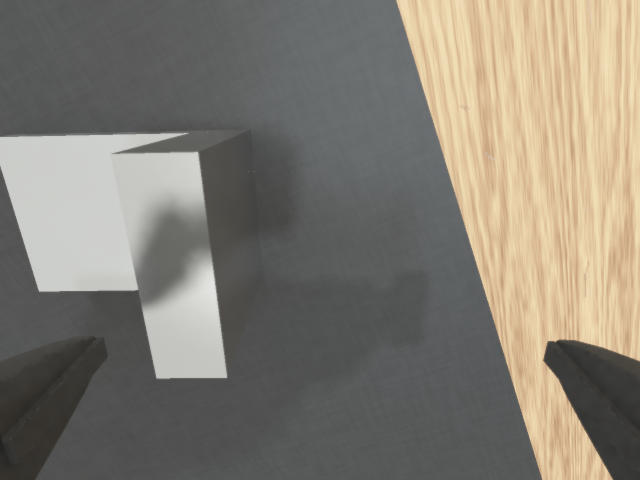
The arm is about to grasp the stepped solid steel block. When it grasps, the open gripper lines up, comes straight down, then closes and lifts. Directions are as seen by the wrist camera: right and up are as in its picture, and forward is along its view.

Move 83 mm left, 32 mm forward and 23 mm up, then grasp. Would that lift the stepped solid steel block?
No

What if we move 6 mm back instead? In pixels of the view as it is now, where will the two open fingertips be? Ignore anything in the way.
(89, 355) and (562, 359)

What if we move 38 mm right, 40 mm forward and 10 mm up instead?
(293, 282) and (591, 283)
